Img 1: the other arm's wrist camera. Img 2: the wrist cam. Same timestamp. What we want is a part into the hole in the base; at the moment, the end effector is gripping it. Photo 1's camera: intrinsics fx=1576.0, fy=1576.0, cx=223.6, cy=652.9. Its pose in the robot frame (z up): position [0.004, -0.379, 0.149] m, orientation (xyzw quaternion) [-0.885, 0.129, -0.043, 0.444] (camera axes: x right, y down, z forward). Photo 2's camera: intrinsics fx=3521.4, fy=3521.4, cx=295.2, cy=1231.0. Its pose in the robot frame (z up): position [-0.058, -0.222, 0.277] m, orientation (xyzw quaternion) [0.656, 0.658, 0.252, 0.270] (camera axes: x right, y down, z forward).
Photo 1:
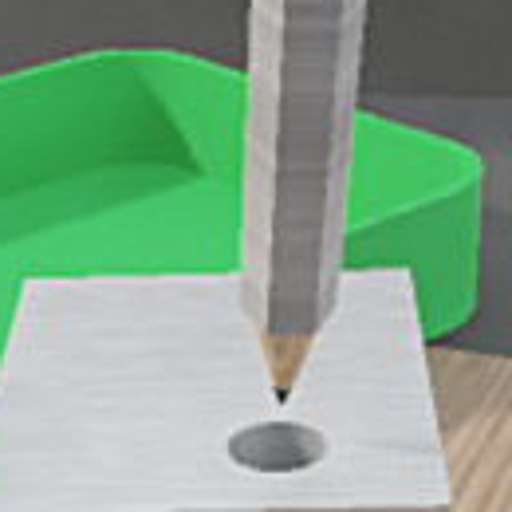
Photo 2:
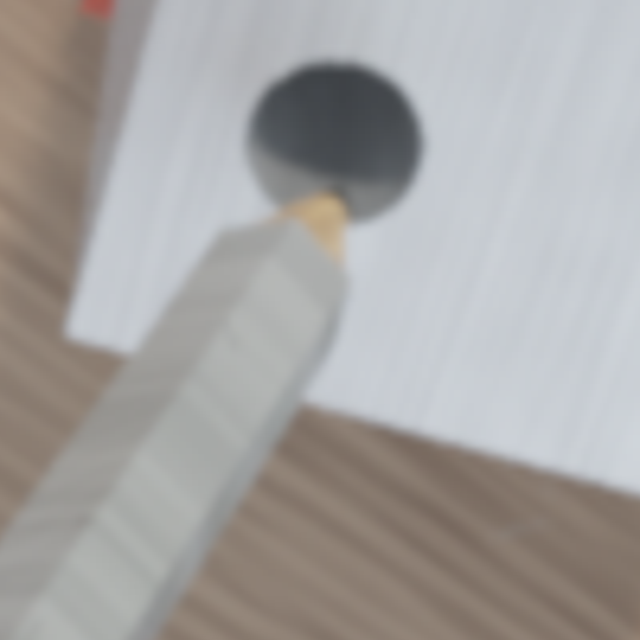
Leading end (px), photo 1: [281, 401]
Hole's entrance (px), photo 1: [277, 446]
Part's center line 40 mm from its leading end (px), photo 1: [302, 89]
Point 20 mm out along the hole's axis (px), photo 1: [274, 284]
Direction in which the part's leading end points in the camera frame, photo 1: [-0.02, 0.61, 0.79]
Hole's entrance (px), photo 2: [334, 145]
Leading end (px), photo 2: [339, 194]
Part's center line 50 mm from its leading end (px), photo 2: [77, 591]
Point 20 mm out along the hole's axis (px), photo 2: [329, 294]
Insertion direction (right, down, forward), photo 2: [0.02, -0.69, 0.73]
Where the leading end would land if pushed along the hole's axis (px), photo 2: [341, 155]
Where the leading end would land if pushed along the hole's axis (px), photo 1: [282, 443]

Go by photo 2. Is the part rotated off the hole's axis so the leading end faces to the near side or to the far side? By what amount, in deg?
Far side, 1°

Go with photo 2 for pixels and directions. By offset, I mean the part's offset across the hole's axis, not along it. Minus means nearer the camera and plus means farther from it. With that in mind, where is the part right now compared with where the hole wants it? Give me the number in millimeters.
+0.7 mm

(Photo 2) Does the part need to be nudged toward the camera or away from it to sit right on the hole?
Toward it

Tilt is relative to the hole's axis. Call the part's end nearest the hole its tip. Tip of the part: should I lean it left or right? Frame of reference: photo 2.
Left.

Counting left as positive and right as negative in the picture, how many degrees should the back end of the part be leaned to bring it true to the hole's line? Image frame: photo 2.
-16°
